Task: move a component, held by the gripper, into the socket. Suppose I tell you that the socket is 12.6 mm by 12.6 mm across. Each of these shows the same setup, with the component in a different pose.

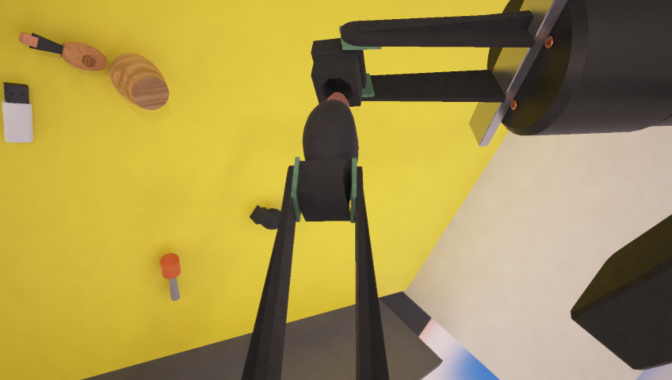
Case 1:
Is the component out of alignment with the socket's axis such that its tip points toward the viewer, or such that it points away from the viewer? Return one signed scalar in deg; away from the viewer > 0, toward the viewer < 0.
0
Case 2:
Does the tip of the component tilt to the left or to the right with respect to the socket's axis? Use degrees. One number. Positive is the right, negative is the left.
0
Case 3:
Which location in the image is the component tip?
(337, 96)
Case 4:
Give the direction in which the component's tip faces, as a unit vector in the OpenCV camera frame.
[0.09, -0.82, 0.57]

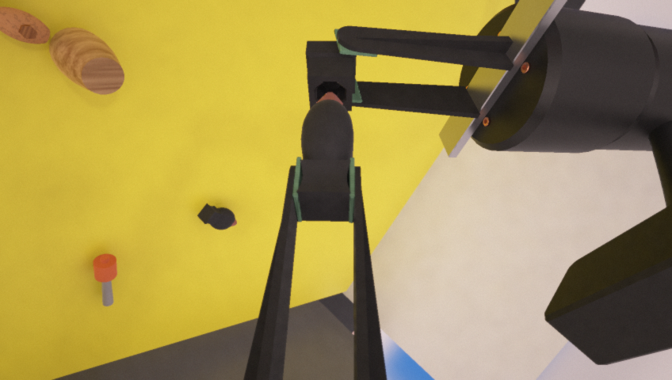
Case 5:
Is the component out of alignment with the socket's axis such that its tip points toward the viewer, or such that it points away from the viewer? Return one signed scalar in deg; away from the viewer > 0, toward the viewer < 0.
0
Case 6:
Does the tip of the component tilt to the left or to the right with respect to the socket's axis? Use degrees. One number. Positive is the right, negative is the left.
0
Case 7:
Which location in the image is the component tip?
(330, 96)
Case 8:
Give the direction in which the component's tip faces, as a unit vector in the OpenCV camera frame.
[0.02, -0.82, 0.57]

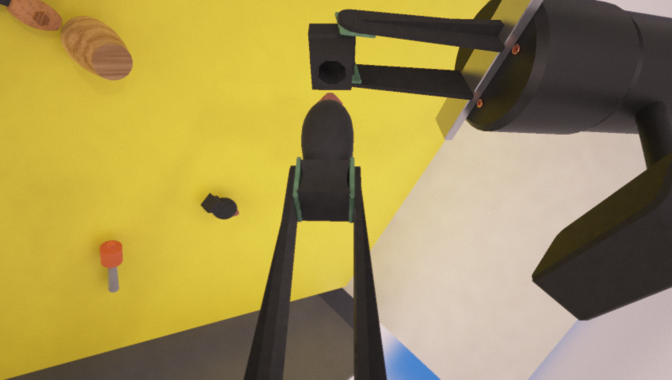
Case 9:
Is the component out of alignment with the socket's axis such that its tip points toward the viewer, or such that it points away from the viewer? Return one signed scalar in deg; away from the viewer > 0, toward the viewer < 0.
0
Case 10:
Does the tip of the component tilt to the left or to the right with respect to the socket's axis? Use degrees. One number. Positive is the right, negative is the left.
0
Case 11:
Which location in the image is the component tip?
(330, 97)
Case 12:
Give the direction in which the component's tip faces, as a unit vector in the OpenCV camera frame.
[0.02, -0.82, 0.58]

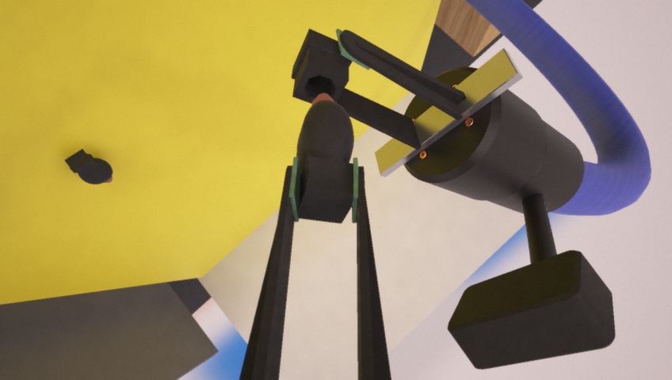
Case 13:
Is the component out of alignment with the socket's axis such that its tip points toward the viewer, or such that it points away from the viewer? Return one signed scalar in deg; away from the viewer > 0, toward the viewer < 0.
1
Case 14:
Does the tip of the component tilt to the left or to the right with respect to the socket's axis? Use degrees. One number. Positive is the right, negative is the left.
-3
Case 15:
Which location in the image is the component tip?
(323, 97)
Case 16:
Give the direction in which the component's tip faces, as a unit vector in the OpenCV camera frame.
[-0.03, -0.81, 0.58]

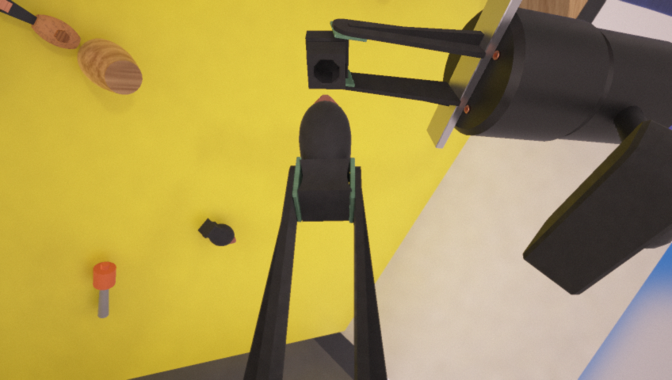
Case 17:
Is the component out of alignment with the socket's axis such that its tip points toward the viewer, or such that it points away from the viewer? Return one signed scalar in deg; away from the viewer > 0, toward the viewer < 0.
-6
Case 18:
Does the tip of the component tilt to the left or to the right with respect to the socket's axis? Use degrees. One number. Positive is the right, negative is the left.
-3
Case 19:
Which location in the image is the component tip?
(325, 99)
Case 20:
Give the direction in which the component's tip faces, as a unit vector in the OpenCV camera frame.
[-0.02, -0.80, 0.60]

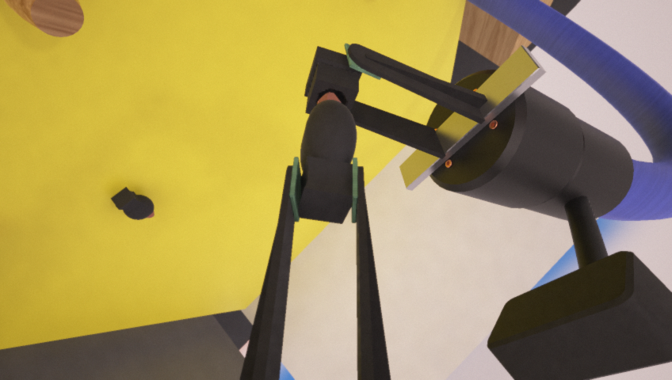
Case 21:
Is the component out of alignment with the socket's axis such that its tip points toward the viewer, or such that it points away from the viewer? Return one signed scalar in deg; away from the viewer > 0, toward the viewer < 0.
-4
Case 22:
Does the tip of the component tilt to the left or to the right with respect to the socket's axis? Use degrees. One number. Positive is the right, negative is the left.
-1
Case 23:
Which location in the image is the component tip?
(330, 97)
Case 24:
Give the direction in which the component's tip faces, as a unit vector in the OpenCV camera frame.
[0.02, -0.82, 0.58]

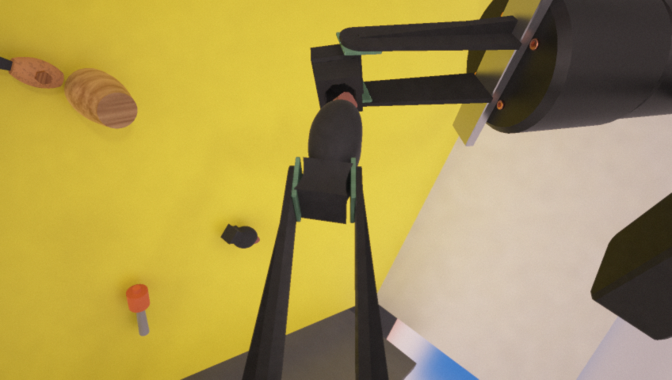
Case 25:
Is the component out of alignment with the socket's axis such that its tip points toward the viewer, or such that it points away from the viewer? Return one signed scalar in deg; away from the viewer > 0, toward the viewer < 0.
-1
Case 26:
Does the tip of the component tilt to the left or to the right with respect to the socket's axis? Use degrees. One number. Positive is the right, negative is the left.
13
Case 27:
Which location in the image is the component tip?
(346, 96)
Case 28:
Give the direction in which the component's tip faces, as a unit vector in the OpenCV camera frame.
[0.17, -0.82, 0.55]

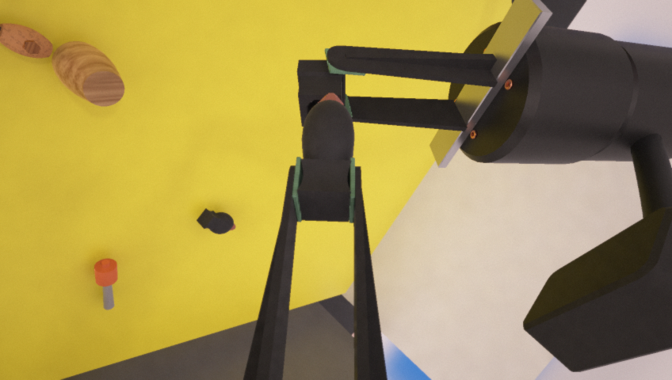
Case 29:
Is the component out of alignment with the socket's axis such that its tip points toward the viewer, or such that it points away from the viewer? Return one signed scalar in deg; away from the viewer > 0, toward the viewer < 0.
0
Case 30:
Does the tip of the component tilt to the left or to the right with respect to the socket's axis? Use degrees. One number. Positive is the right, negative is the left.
0
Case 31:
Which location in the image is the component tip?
(331, 97)
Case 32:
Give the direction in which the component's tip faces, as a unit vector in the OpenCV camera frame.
[0.03, -0.81, 0.58]
